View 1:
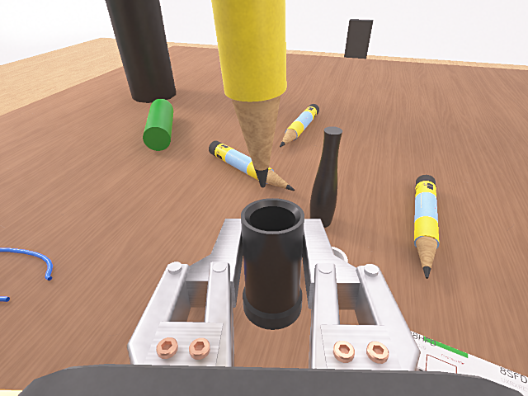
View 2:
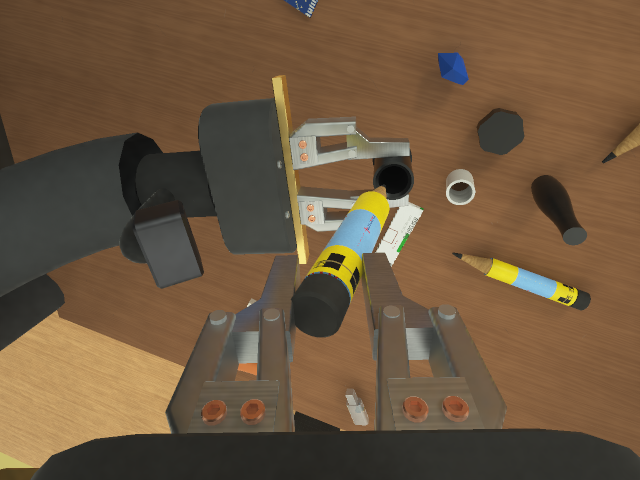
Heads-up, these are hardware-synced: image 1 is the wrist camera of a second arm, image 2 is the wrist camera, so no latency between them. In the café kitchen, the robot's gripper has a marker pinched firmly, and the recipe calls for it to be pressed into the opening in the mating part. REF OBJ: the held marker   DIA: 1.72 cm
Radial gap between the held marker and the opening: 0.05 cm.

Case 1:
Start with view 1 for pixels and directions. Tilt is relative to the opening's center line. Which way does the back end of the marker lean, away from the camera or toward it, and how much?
Toward the camera, 10 degrees.
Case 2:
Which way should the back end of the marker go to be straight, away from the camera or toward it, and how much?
Away from the camera, 10 degrees.
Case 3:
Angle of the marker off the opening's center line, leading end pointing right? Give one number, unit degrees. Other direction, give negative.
3
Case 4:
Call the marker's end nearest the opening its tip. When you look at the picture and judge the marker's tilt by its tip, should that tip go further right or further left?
The tip should go further left.
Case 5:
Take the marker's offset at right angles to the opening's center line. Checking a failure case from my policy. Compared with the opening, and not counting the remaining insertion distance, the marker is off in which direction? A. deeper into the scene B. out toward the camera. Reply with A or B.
B
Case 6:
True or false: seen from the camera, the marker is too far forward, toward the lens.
True
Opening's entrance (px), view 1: (272, 214)
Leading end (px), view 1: (262, 186)
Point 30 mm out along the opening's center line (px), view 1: (272, 141)
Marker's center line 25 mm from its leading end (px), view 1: (257, 120)
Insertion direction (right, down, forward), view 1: [0.01, 0.86, 0.51]
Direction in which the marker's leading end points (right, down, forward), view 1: [0.06, 0.76, 0.65]
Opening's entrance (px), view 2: (393, 181)
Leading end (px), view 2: (384, 185)
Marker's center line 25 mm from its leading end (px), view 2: (375, 201)
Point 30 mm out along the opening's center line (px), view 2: (394, 200)
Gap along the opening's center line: 0.0157 m
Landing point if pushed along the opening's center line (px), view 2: (384, 176)
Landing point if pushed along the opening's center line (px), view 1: (263, 222)
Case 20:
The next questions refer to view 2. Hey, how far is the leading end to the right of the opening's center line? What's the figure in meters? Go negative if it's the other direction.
-0.0055
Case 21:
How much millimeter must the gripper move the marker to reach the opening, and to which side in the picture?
5.5 mm to the right
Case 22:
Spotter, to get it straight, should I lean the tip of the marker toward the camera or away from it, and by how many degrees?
Toward the camera, 2°
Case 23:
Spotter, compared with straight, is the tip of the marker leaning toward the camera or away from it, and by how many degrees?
Away from the camera, 2°
